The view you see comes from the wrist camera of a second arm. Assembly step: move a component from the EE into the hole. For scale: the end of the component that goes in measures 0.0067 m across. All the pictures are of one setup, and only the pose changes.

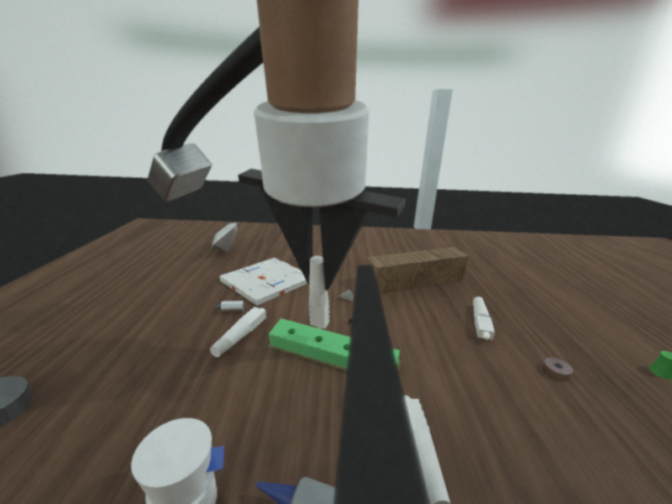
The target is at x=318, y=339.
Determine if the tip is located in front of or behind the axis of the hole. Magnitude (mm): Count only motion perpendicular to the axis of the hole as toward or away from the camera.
behind, 2 mm
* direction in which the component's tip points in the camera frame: [0.00, 0.82, 0.57]

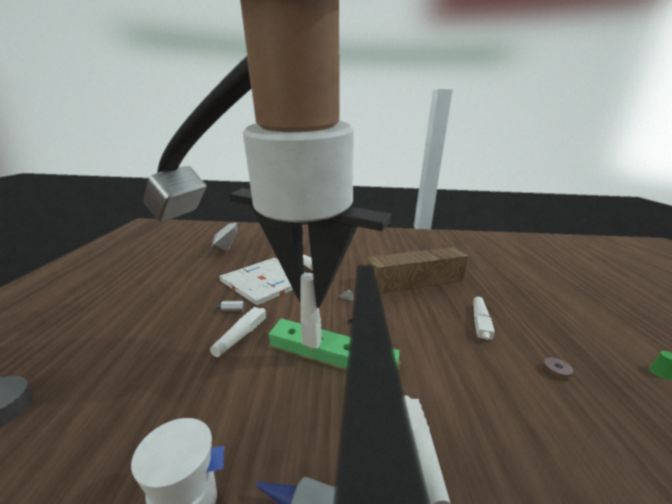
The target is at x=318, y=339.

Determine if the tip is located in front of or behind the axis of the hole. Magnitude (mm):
in front, 9 mm
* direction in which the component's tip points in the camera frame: [0.01, 0.87, 0.49]

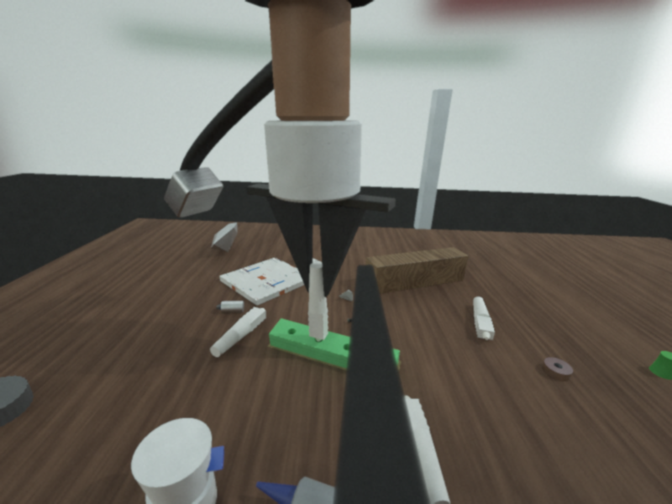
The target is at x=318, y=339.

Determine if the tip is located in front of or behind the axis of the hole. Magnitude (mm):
in front, 2 mm
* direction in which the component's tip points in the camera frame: [0.00, 0.92, 0.40]

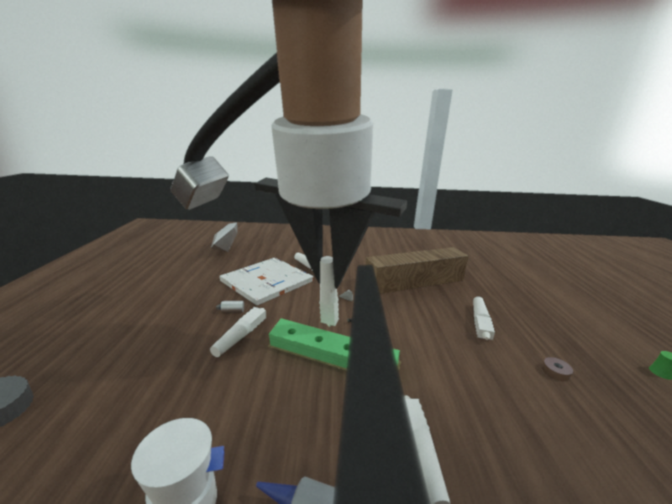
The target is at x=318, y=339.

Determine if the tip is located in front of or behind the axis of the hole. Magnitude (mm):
behind, 15 mm
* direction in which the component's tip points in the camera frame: [0.02, 0.84, 0.53]

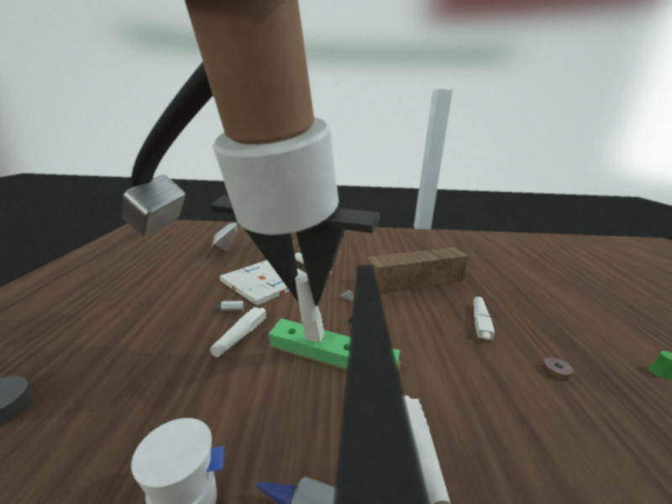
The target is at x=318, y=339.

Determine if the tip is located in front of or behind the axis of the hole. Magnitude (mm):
in front, 3 mm
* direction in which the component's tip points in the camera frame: [0.10, 0.80, 0.60]

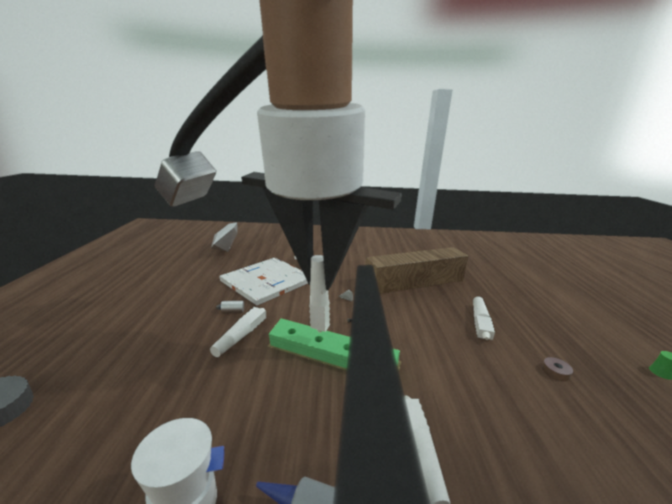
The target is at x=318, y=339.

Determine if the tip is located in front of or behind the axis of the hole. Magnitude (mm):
in front, 1 mm
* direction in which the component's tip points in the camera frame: [0.00, 0.88, 0.48]

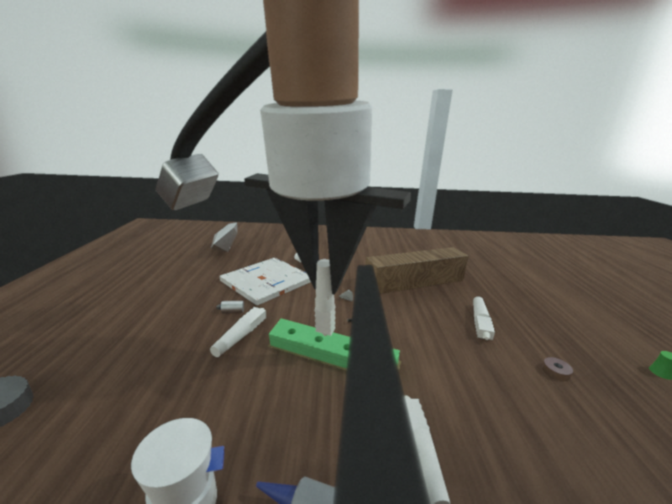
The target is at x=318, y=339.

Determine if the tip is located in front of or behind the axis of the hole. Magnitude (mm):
in front, 7 mm
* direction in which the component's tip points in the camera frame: [-0.01, 0.85, 0.52]

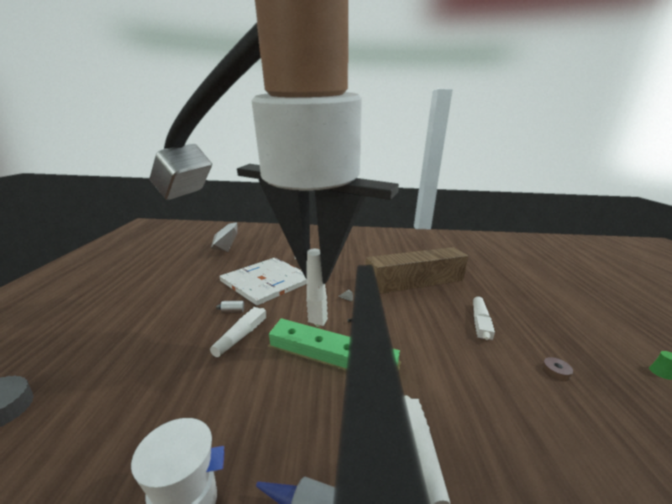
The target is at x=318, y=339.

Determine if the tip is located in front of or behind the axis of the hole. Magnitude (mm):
0 mm
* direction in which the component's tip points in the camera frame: [0.01, 0.87, 0.50]
